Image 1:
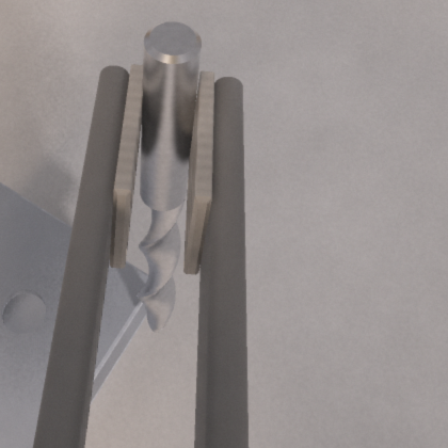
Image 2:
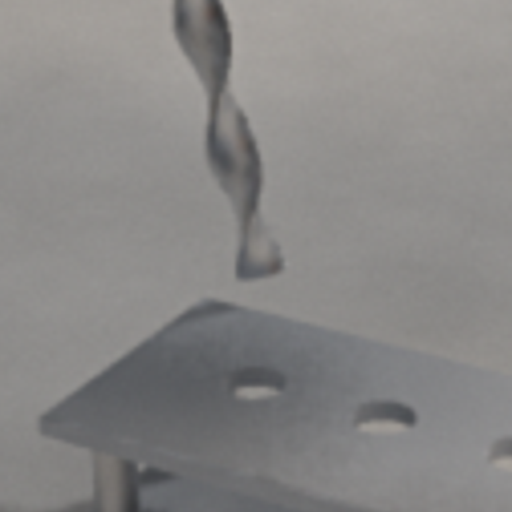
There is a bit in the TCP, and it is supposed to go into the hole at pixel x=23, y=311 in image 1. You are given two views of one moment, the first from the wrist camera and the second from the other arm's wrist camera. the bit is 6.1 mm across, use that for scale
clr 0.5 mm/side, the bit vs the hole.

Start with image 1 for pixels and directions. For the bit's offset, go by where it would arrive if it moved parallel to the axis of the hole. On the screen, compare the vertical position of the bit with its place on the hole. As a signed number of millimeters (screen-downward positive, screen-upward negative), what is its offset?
+1 mm
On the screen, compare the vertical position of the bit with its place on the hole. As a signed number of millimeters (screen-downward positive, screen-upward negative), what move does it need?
-1 mm
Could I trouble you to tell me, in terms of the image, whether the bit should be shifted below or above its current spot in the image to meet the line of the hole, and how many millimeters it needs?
Above, 1 mm
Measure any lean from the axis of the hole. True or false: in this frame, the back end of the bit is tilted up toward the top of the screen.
True
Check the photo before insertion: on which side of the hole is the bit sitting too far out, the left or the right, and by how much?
The right, 21 mm
